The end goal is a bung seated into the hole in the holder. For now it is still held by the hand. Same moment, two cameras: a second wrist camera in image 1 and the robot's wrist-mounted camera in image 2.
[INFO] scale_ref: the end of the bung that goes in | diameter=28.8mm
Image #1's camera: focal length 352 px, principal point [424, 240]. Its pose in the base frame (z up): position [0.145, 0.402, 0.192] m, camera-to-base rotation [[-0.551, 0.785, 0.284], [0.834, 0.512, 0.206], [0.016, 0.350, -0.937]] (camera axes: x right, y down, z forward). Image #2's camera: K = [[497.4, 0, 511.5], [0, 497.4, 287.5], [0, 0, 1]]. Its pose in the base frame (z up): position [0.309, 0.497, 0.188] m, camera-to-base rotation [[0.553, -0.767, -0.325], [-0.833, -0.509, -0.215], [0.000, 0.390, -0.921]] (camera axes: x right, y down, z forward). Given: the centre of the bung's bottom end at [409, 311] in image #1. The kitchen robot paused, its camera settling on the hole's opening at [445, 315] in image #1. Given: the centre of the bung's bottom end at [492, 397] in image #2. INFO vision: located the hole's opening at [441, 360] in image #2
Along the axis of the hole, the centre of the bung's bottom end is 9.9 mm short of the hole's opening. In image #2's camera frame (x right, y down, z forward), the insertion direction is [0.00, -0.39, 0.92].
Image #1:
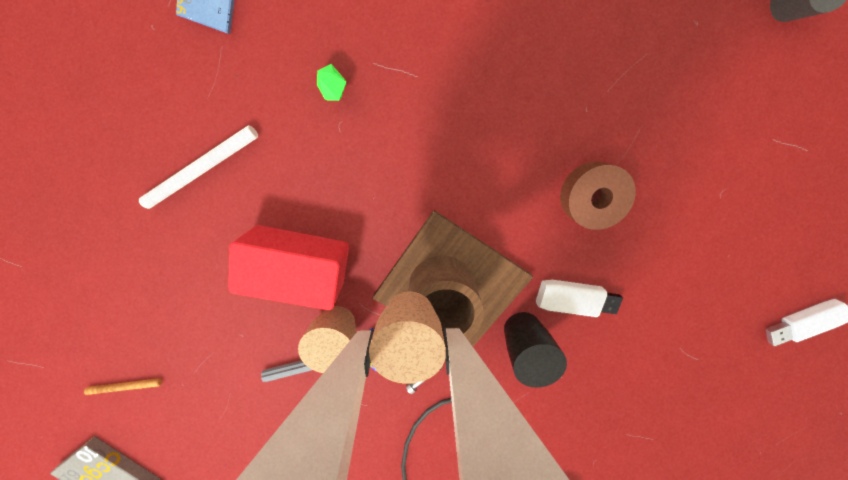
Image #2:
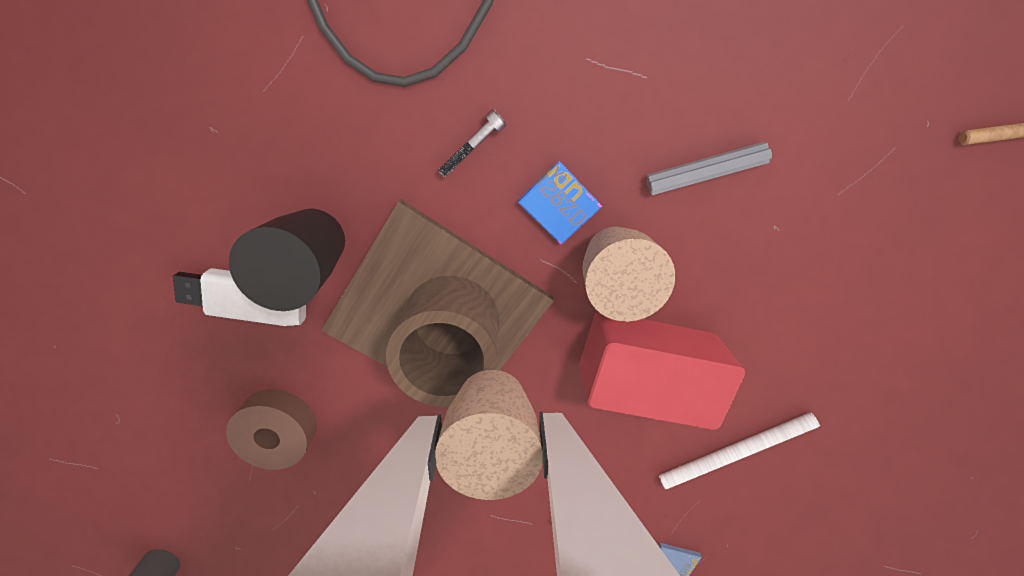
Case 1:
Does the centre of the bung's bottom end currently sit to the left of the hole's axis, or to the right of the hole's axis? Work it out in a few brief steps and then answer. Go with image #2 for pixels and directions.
Leading end at [492, 397], hole at [441, 360]
Gap along the axis ≈ 9.9 mm
Pushed straight in, it lands at [493, 381]
Its miss has a component of 54.1 px to the right
Scale that way ≈ 2.83 px/mm
Offset = 54.1 / 2.83 = 19.1 mm
So: Right

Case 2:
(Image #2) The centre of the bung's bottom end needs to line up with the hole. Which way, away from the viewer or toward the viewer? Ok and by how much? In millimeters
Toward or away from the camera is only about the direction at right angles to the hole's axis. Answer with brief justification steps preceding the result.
Image #2: leading end at [492, 397], hole at [441, 360]
Image #1: leading end at [409, 311], hole at [445, 315]
Let g be the gap along the axis, d the offset away from image #2's camera, and s the offset to the right in image #2
s ≈ 19.1 mm
In image #2 it looks 8.2 mm out along the axis: 0.53 g + 0.84 d - 0.09 s = 8.2
In image #1 it looks -3.7 mm out along the axis: 0.54 g - 0.8 d - 0.25 s = -3.7
Solving: g = 10.1 mm, d = 5.5 mm
So: 5.5 mm toward
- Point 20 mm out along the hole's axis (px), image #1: [448, 339]
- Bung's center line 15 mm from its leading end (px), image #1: [408, 330]
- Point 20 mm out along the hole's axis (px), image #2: [433, 394]
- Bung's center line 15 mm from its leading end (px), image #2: [490, 425]
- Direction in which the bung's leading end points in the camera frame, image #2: [-0.01, -0.37, 0.93]
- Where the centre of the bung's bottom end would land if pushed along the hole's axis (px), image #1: [410, 300]
